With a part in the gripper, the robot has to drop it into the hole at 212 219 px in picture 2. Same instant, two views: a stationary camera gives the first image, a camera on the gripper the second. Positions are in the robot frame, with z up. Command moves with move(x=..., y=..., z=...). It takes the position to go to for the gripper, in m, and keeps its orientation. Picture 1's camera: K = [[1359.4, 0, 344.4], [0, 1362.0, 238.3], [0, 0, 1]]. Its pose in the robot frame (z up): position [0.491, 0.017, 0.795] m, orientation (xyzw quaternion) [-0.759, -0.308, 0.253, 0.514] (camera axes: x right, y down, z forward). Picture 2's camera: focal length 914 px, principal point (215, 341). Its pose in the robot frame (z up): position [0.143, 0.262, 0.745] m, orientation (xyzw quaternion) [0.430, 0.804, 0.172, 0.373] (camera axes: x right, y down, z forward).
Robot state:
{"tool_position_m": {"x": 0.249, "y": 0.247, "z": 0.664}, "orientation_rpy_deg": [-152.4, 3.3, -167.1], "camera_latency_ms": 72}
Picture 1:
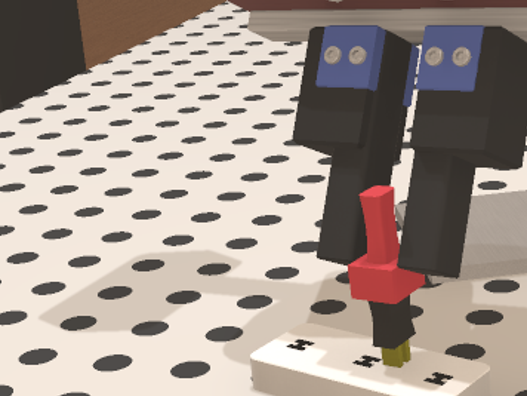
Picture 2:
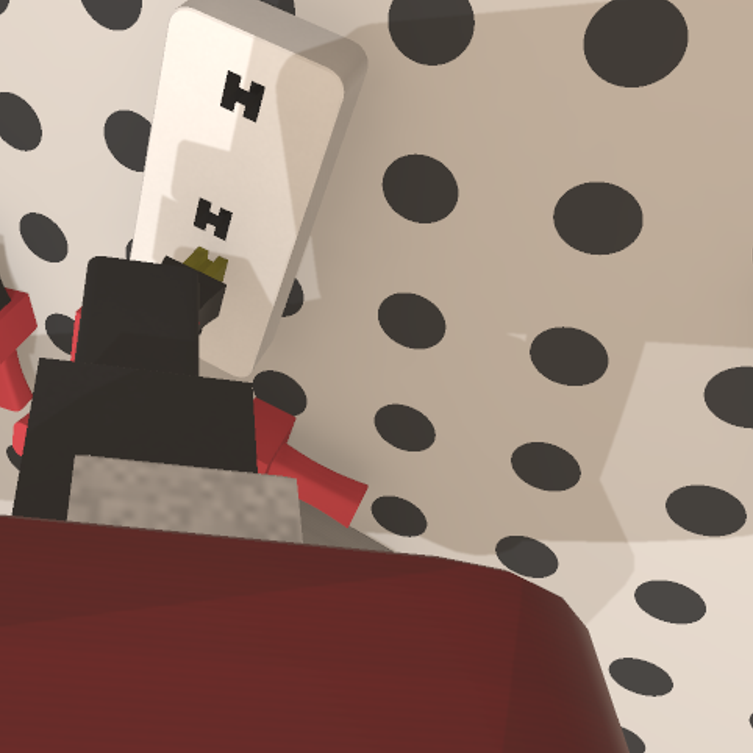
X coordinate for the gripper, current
0.249 m
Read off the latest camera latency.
72 ms
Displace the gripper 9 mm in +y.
move(x=0.249, y=0.256, z=0.664)
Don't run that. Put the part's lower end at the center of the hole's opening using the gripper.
move(x=0.241, y=0.243, z=0.663)
